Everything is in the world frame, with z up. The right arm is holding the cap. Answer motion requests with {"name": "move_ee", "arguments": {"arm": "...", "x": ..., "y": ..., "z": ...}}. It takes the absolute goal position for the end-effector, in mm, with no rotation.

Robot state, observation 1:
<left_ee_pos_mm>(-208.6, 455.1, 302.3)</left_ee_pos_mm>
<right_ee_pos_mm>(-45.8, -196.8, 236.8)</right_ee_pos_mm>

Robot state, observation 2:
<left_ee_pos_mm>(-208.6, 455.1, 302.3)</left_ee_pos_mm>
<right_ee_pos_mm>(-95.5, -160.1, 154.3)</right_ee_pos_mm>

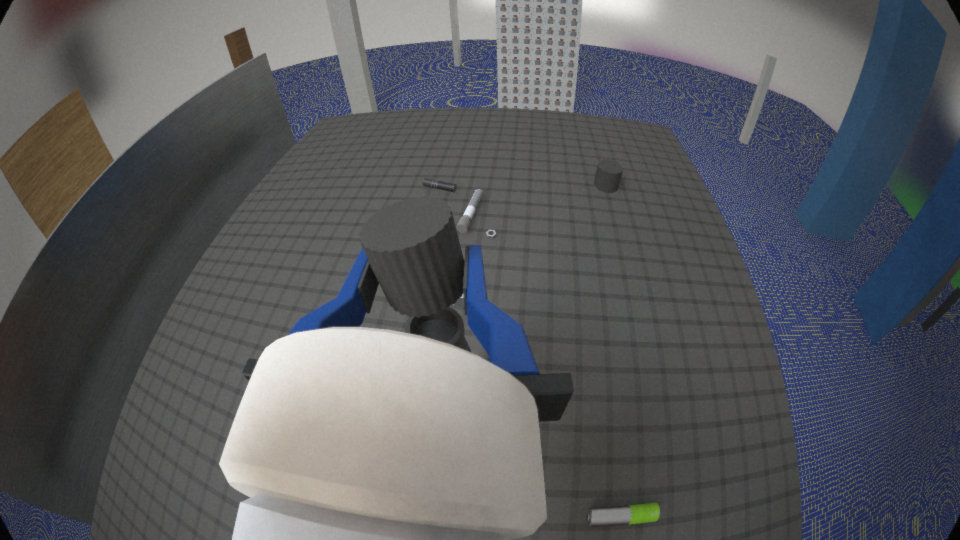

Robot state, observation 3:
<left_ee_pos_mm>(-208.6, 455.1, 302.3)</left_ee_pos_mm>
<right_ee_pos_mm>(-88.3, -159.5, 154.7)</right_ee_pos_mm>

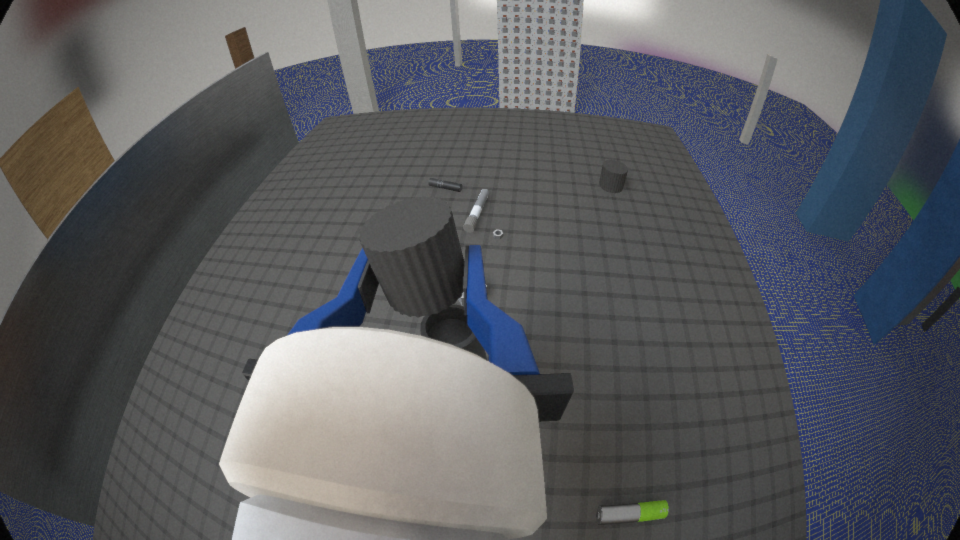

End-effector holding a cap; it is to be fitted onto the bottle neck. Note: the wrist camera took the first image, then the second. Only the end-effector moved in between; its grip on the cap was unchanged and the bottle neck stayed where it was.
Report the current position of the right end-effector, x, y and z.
(-88.3, -159.5, 154.7)

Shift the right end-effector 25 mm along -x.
{"name": "move_ee", "arguments": {"arm": "right", "x": -113.3, "y": -159.5, "z": 154.7}}
